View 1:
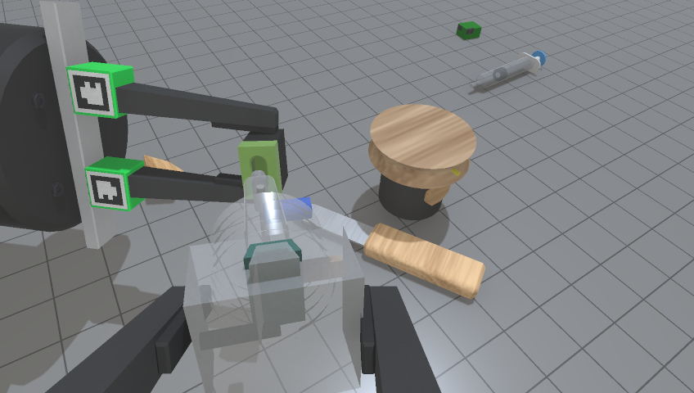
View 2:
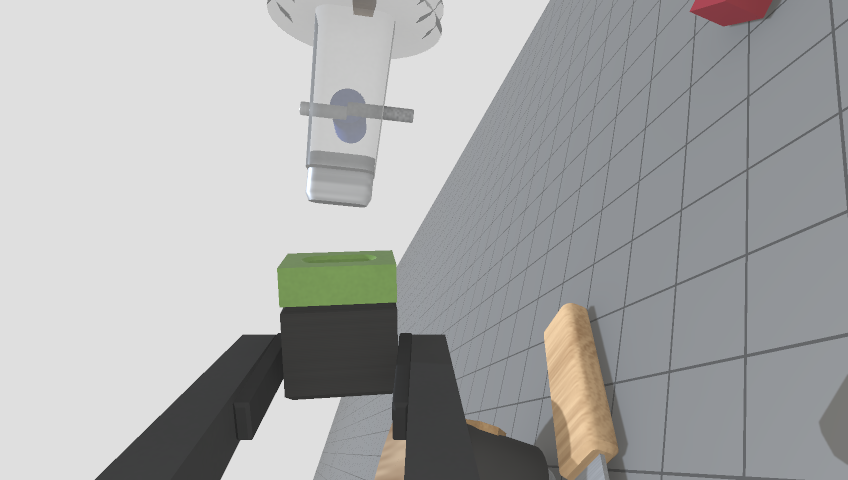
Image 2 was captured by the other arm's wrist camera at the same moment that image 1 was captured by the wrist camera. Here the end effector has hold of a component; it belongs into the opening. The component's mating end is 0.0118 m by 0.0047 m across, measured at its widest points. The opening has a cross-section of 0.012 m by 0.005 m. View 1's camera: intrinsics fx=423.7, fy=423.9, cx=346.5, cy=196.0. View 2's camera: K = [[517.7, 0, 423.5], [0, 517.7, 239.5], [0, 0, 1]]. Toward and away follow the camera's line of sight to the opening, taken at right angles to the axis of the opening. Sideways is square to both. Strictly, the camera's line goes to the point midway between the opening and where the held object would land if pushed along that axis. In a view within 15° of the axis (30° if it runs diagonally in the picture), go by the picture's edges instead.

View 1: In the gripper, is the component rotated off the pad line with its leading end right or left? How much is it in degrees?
14 degrees left
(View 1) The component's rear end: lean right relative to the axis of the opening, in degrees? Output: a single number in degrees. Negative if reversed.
16
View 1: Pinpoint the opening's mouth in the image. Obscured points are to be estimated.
[259, 173]
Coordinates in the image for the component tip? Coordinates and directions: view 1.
[259, 184]
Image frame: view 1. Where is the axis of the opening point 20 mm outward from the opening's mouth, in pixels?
[246, 196]
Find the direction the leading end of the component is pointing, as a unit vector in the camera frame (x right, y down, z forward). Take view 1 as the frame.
[-0.24, -0.50, 0.83]
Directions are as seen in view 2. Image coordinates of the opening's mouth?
[339, 258]
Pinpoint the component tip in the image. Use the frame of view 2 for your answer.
[337, 203]
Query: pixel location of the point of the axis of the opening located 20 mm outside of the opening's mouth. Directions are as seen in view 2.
[334, 145]
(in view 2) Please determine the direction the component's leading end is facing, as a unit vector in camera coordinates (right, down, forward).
[-0.09, 0.99, -0.09]
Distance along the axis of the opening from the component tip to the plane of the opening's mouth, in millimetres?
9.7 mm
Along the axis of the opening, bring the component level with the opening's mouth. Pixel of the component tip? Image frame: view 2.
[339, 256]
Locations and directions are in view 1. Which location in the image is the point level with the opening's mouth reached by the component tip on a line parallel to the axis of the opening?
[264, 173]
